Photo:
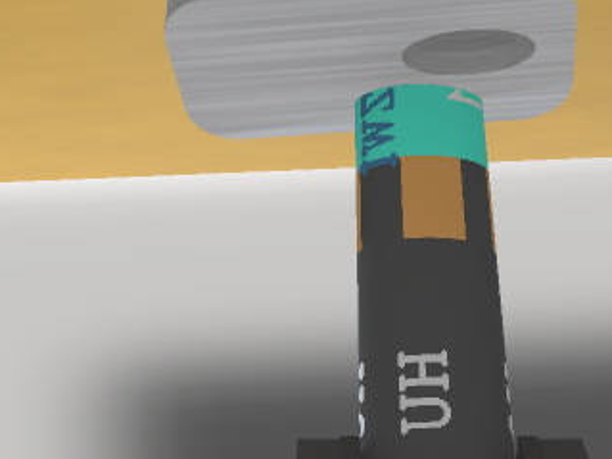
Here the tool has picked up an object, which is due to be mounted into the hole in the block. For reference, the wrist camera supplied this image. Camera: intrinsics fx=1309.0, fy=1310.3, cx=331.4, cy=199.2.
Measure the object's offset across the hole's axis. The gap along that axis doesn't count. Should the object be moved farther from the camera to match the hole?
No

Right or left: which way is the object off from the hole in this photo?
It's off to the left.

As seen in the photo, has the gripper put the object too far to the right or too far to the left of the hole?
It has put it too far to the left.

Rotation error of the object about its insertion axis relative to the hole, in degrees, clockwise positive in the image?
+6
